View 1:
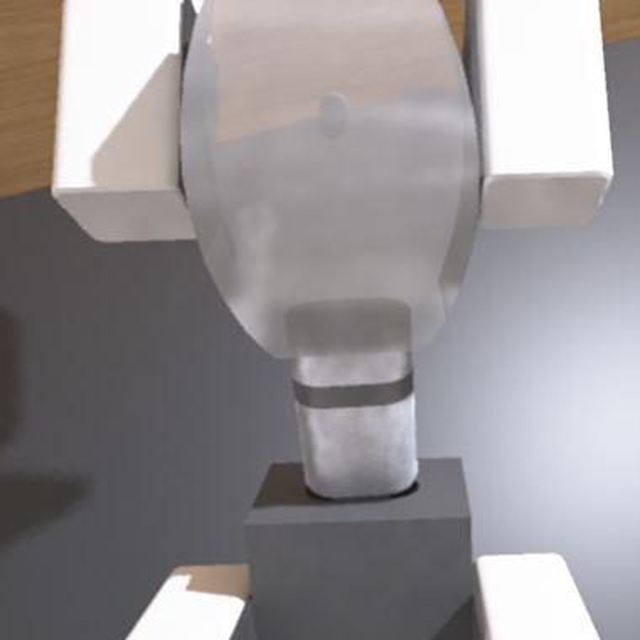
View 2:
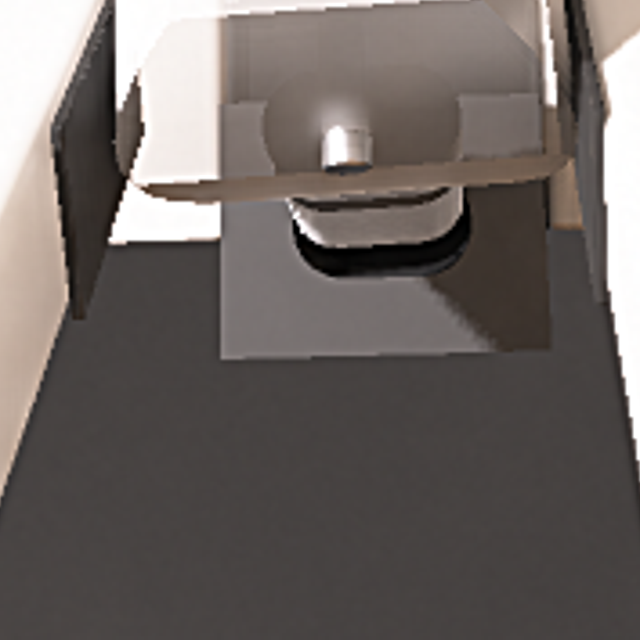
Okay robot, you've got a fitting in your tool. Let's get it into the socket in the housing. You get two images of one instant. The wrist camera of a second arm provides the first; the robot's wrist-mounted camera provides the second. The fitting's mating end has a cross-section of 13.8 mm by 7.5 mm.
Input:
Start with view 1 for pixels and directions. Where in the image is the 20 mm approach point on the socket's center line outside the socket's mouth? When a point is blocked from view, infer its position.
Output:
(353, 332)

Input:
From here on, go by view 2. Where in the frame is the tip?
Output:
(378, 199)

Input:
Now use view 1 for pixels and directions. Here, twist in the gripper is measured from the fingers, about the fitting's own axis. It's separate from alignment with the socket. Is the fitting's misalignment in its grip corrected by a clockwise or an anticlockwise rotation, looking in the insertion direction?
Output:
Clockwise

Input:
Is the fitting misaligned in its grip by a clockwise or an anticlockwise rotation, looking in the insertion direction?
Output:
Anticlockwise

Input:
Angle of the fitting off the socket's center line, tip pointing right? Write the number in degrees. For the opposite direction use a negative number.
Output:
1

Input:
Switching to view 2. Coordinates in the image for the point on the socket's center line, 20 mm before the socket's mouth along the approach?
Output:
(368, 233)

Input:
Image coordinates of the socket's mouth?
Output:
(382, 224)

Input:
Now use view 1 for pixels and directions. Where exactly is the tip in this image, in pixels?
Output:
(361, 478)

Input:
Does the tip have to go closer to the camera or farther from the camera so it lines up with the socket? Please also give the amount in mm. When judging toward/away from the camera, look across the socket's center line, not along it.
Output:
Farther, 2 mm

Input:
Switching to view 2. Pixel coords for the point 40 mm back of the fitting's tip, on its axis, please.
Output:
(342, 36)

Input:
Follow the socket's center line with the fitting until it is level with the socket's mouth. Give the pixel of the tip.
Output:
(380, 198)

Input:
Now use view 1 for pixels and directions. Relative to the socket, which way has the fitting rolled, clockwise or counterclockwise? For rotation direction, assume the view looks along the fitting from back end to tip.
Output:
Counterclockwise

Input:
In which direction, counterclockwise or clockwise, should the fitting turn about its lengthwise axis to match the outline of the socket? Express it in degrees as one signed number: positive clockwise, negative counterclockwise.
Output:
2

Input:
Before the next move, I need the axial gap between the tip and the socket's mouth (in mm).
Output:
2 mm

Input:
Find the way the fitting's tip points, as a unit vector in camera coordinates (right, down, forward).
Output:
[0.03, 0.84, 0.55]

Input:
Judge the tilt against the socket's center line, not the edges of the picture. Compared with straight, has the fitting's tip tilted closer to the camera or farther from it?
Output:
Farther from the camera.

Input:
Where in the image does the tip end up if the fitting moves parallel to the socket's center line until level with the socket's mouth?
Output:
(362, 493)

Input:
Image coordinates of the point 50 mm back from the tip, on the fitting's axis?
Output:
(324, 34)

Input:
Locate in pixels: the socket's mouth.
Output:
(362, 487)
